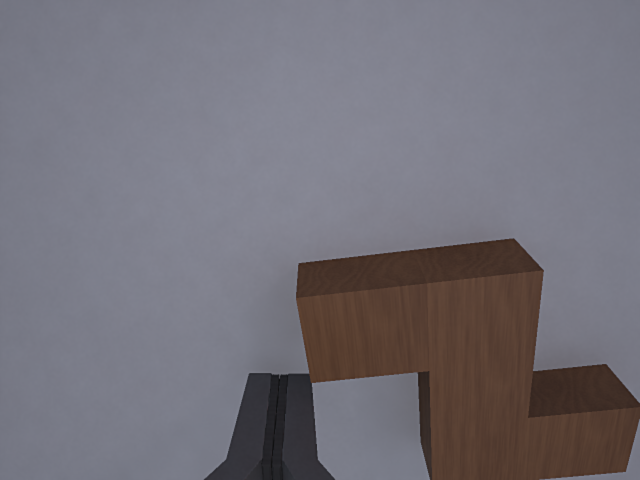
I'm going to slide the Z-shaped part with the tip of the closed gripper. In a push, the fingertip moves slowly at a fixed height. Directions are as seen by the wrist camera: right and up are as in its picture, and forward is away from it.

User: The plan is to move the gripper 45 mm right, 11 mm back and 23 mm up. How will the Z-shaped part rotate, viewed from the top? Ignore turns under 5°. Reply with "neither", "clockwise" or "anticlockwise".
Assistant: clockwise

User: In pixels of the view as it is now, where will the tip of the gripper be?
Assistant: [432, 318]

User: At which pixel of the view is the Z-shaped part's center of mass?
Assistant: [470, 372]

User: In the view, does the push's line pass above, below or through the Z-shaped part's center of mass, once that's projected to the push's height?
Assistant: Above it

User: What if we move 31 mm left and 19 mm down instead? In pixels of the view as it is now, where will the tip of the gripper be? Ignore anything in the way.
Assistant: [181, 444]
